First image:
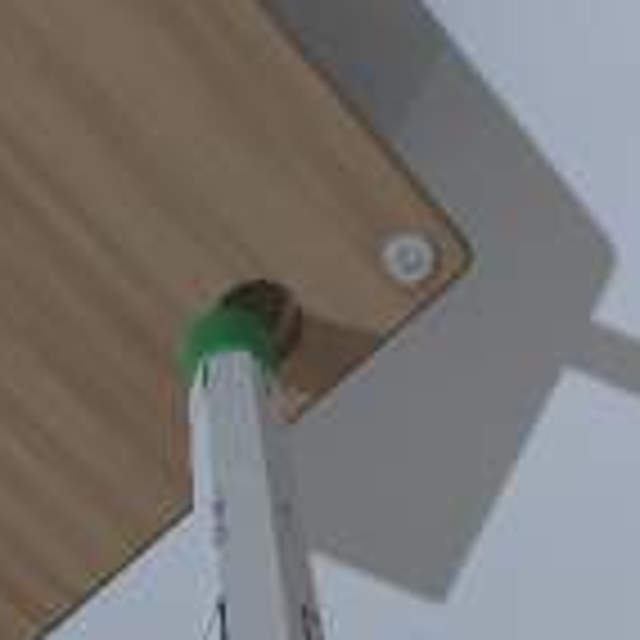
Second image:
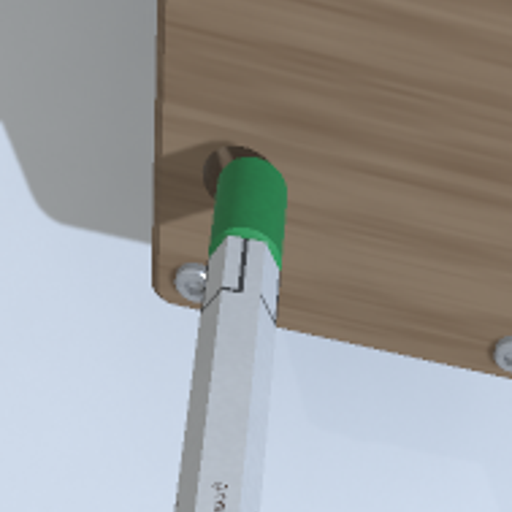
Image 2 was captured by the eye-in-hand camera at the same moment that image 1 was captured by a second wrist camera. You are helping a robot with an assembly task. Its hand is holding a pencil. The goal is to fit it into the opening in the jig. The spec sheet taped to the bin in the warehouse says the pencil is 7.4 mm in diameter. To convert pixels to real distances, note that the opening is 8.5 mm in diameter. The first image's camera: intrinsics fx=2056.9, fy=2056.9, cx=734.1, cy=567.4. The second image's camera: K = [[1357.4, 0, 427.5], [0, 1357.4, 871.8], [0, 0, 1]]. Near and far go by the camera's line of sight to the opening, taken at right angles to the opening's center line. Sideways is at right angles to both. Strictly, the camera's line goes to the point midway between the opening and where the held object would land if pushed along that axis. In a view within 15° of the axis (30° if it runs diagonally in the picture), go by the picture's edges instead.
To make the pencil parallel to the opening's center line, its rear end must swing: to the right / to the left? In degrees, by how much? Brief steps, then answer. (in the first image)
Leading end at [228, 345]
50 mm back along its center line: [251, 543]
If it were straight, that would be at [335, 532]
The difference has a component of 77.0 px to the left
At about 14.65 px/mm, that's 77.0 / 14.65 = 5.3 mm
Its rear end leans asin(5.3 / 50) = 6° that way, so its leading end points to the right
Answer: 6° right
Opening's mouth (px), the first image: [259, 324]
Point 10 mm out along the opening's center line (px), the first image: [277, 353]
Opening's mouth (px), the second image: [241, 181]
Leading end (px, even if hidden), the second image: [253, 184]
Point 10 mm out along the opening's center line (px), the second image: [227, 244]
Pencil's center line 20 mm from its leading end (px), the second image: [239, 306]
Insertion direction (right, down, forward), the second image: [0.09, -0.89, 0.44]
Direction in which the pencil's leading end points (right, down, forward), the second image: [0.00, -0.86, 0.51]
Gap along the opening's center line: 4.0 mm
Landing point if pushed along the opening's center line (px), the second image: [258, 160]
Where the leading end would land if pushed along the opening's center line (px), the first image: [222, 334]
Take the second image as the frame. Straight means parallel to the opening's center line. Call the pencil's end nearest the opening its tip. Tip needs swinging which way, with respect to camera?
Toward the camera.
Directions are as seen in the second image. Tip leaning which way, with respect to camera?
Away from the camera.
